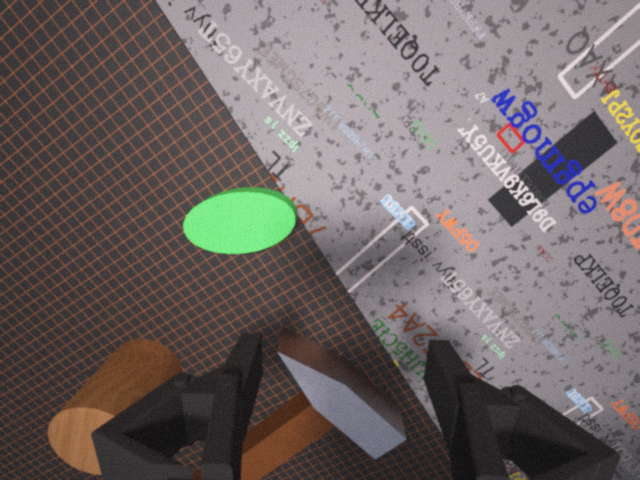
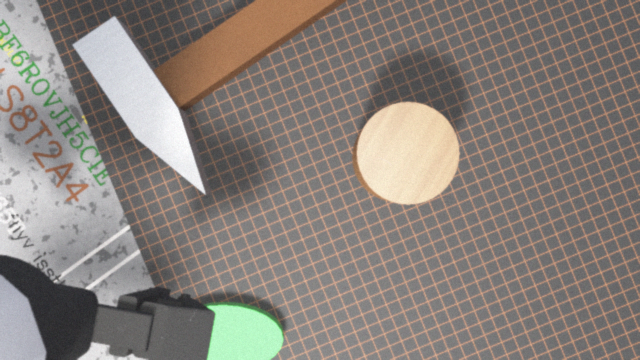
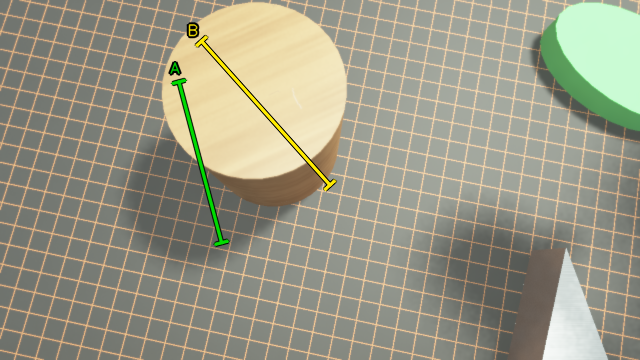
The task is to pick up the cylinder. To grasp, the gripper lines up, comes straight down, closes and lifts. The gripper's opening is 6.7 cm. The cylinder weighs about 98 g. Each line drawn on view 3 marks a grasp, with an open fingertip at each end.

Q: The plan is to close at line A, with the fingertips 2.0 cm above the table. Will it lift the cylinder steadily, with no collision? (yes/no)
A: no
